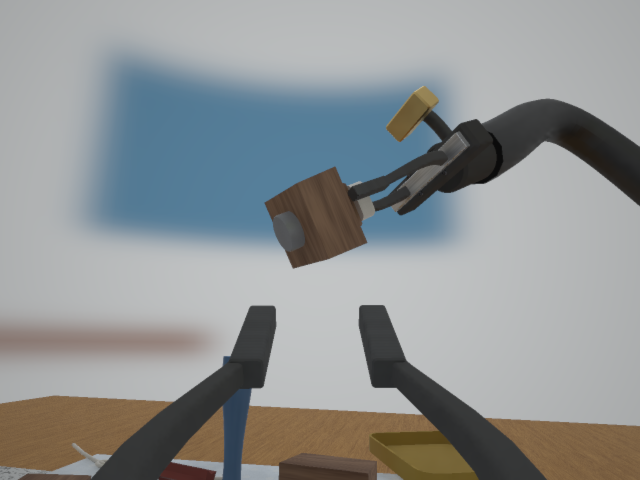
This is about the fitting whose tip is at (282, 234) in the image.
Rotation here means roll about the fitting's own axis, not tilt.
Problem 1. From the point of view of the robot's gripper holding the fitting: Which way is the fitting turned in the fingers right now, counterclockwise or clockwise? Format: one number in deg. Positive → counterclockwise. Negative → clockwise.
+17
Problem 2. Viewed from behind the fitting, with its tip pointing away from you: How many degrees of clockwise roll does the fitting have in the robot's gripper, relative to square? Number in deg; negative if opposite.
-17
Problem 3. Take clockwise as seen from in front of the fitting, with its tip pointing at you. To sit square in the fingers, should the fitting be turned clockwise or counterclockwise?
counterclockwise
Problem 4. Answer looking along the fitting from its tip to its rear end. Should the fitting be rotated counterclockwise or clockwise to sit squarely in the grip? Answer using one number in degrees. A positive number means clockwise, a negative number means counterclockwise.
-17
